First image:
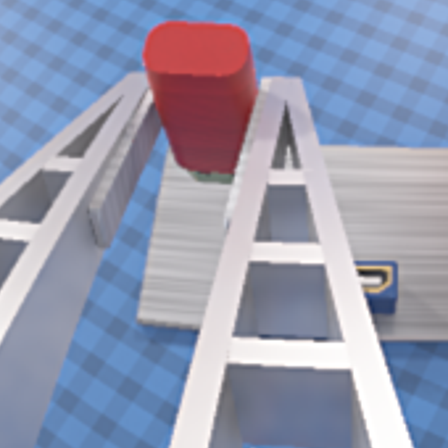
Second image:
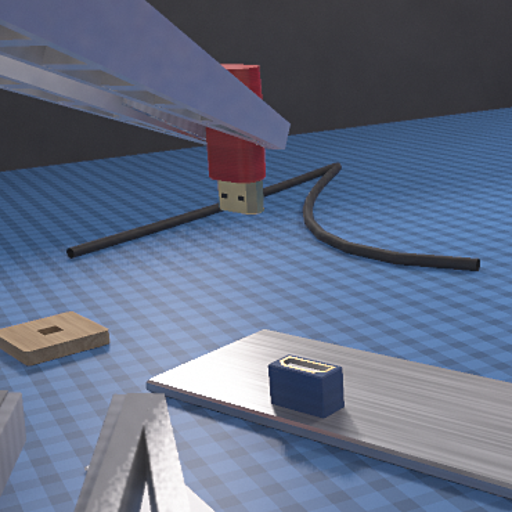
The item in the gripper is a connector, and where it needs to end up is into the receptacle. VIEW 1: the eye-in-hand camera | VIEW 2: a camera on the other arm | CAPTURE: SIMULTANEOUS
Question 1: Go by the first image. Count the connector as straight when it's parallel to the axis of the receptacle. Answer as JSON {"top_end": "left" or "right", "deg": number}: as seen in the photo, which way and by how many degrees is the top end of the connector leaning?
{"top_end": "right", "deg": 2}
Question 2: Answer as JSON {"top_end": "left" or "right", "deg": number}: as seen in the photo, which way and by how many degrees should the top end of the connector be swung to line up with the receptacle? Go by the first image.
{"top_end": "left", "deg": 2}
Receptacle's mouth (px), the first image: (356, 278)
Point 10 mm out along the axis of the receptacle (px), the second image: (302, 329)
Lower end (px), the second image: (239, 210)
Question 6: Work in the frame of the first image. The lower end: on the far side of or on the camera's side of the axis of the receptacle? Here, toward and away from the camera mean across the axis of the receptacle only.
Far side
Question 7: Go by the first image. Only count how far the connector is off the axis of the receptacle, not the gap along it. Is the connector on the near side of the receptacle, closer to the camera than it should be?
No
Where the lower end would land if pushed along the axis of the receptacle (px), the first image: (251, 254)
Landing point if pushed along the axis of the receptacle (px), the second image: (249, 344)
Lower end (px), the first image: (225, 173)
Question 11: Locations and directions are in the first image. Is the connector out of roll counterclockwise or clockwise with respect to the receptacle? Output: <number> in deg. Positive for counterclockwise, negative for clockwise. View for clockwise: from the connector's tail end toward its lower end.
1
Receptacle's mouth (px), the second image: (304, 365)
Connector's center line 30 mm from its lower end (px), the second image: (232, 99)
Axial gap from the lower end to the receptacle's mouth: 38.8 mm
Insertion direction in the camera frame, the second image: [0.06, 0.95, 0.29]
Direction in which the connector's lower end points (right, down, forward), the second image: [0.04, 0.94, 0.32]
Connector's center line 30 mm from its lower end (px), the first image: (203, 81)
